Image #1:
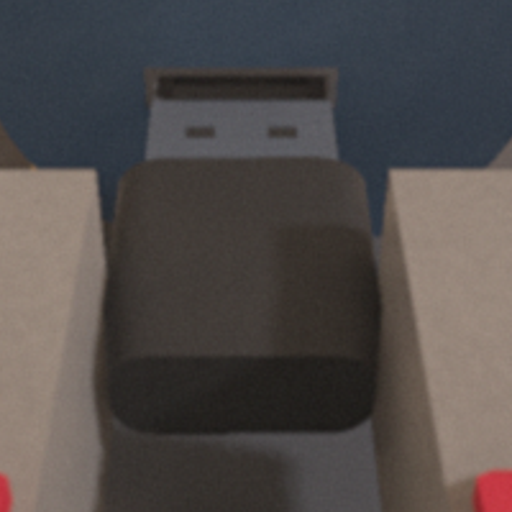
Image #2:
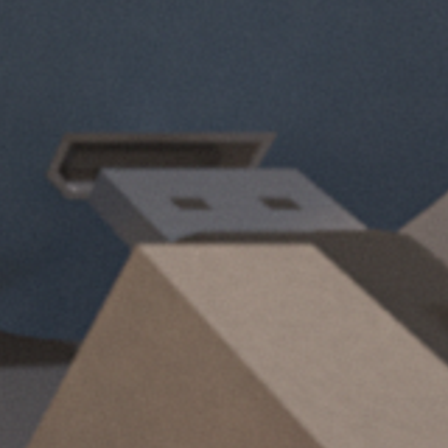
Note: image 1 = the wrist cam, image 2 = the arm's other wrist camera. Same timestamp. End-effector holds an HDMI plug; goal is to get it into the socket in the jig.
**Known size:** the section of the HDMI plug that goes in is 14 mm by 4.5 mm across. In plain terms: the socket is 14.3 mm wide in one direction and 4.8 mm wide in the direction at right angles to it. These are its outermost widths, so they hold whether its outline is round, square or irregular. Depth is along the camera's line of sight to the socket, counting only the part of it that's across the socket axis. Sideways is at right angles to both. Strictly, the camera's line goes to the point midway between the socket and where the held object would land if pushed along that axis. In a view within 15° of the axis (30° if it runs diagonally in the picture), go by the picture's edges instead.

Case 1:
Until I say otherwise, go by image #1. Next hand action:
It's lined up and straight, so slide it straight in.
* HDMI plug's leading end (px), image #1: (241, 122)
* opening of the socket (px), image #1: (241, 98)
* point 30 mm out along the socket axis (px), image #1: (240, 394)
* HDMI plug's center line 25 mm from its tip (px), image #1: (242, 372)
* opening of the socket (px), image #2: (153, 166)
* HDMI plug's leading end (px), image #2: (182, 192)
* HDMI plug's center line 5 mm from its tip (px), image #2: (227, 236)
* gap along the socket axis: 3.4 mm
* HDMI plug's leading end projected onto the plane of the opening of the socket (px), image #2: (154, 165)
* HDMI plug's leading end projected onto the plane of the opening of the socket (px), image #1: (241, 97)
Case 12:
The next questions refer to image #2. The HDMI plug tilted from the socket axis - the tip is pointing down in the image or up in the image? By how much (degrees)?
0 degrees
